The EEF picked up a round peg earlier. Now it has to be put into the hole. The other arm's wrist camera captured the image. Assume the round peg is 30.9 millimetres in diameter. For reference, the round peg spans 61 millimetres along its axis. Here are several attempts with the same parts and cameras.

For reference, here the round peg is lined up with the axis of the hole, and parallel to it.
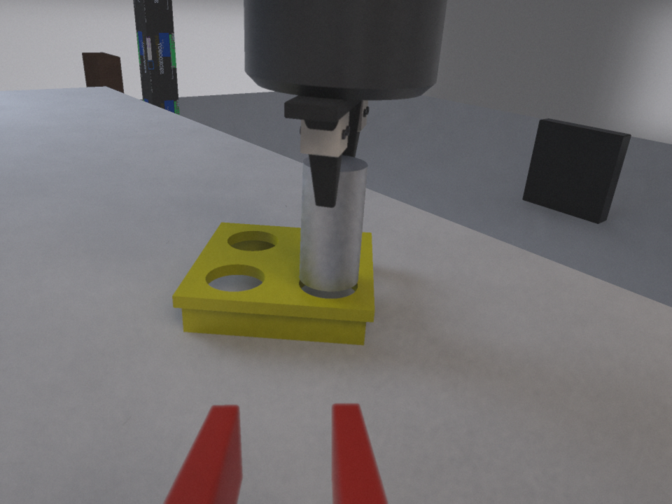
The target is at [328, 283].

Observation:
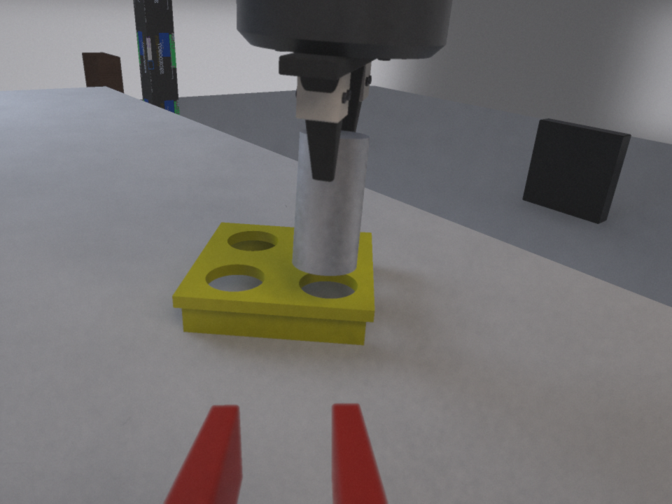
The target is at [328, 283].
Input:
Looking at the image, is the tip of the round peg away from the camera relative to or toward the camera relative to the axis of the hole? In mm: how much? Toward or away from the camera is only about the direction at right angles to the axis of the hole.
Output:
Toward, 18.5 mm

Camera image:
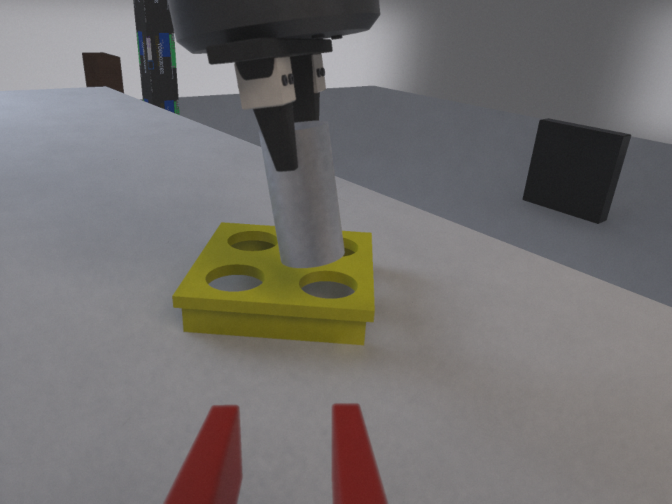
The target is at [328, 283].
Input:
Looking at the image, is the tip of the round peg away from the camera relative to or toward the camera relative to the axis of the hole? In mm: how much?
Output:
Toward, 16.0 mm

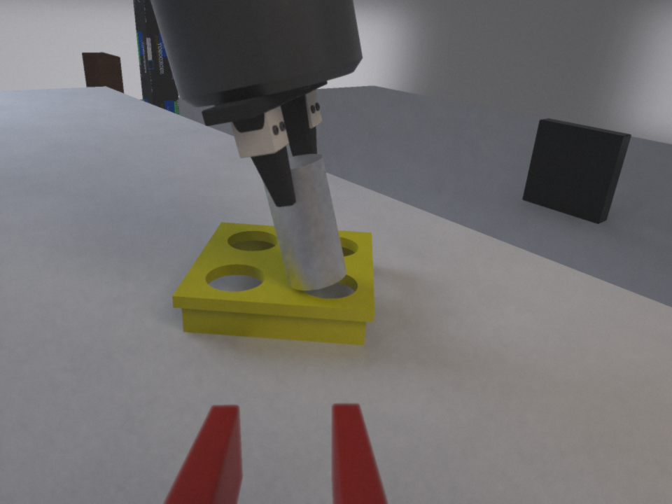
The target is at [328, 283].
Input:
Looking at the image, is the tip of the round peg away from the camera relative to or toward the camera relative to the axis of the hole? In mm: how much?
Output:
Toward, 0.3 mm

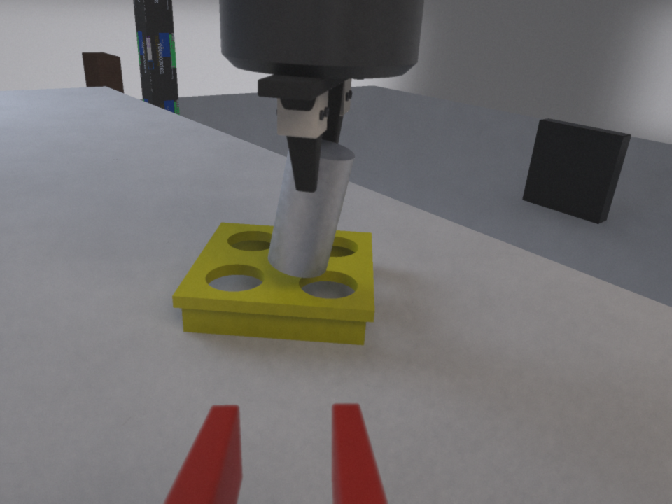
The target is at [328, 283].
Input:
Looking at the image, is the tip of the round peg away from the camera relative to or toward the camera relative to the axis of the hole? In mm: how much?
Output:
Toward, 0.4 mm

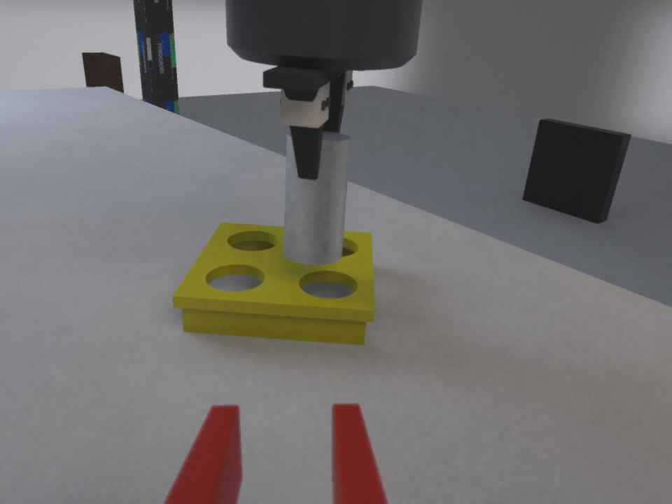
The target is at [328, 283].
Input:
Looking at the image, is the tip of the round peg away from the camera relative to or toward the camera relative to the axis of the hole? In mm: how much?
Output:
Away, 5.3 mm

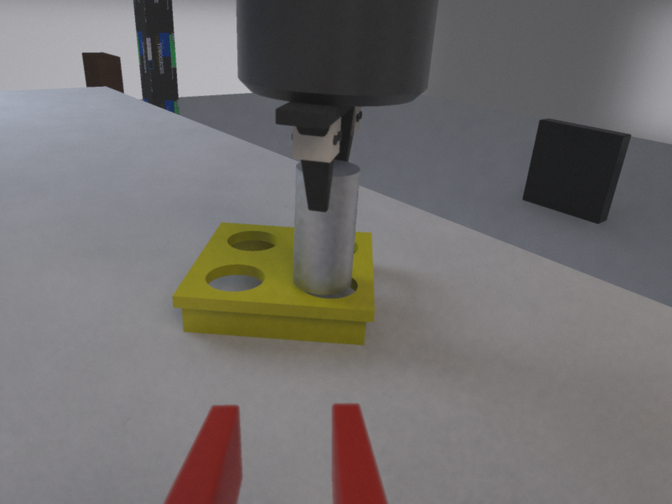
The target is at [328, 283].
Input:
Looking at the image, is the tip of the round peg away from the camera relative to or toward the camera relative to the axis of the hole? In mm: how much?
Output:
Away, 0.9 mm

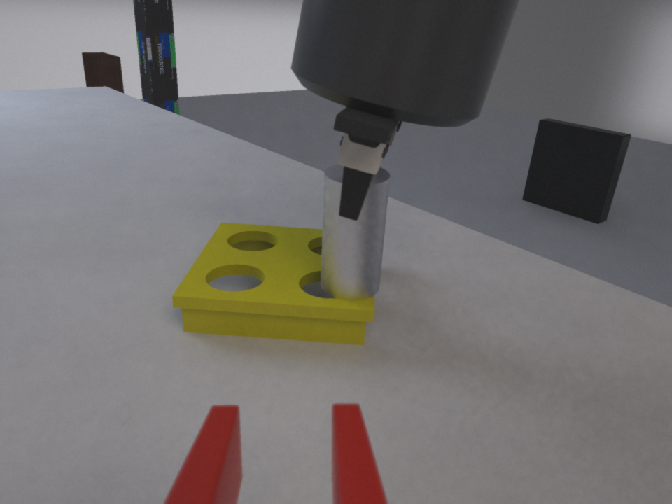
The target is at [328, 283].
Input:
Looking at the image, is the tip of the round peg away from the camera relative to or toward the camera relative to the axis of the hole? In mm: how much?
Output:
Toward, 1.1 mm
